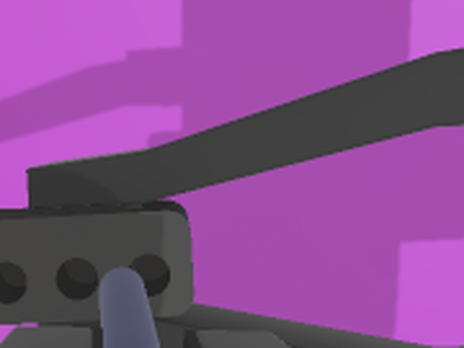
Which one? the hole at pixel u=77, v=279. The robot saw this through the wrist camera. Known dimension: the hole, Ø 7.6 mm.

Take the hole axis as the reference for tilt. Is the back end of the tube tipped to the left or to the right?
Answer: right
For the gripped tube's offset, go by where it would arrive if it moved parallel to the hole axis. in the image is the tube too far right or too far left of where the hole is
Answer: too far right
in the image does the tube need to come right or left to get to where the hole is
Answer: left
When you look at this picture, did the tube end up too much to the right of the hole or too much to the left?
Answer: right
